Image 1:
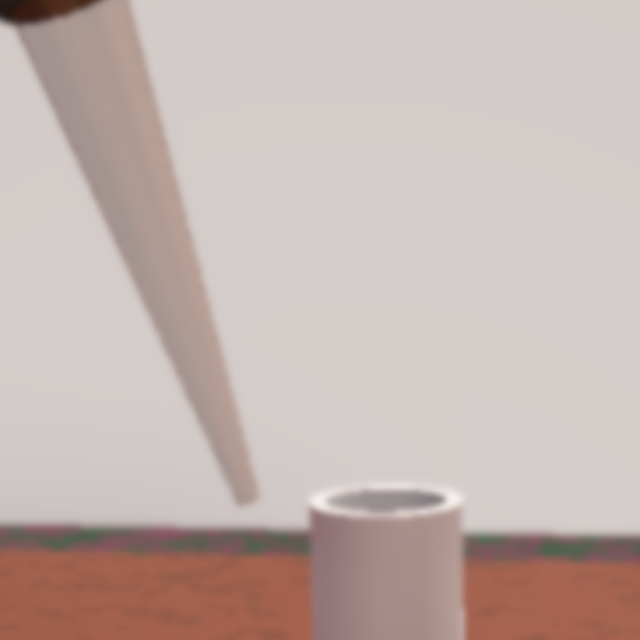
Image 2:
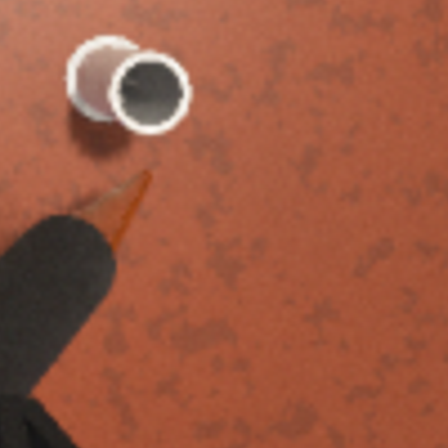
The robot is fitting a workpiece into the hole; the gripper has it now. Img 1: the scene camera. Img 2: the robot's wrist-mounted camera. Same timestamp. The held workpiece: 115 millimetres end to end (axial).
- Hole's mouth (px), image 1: (386, 500)
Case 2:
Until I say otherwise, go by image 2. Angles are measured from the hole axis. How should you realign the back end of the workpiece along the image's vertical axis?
Tilt it up
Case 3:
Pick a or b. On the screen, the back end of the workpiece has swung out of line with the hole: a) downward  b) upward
a
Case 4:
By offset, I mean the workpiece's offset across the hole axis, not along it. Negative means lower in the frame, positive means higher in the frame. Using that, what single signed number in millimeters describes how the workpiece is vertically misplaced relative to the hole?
-14.3 mm
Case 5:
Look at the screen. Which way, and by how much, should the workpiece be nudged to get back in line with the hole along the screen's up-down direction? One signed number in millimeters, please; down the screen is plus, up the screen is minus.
-14.3 mm
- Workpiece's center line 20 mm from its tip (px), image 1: (174, 296)
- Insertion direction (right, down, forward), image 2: [0.00, -0.19, 0.98]
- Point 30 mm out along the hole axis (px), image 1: (381, 176)
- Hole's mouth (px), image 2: (150, 93)
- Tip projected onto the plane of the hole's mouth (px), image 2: (145, 174)
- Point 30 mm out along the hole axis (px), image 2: (184, 104)
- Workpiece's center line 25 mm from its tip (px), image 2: (111, 214)
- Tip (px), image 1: (249, 501)
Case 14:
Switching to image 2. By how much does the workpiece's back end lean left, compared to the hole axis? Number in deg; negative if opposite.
22.9
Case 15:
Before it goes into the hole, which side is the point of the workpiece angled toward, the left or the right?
It's angled toward the right.
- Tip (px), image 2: (147, 175)
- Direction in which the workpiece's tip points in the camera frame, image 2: [0.39, -0.31, 0.87]
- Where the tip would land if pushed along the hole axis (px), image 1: (249, 517)
